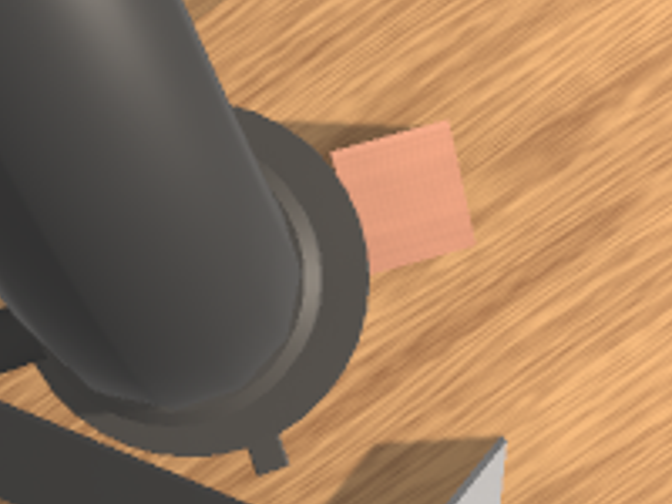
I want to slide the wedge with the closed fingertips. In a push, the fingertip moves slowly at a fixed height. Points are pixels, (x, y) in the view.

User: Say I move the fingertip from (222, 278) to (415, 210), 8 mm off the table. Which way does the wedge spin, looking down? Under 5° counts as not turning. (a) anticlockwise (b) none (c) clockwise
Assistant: a
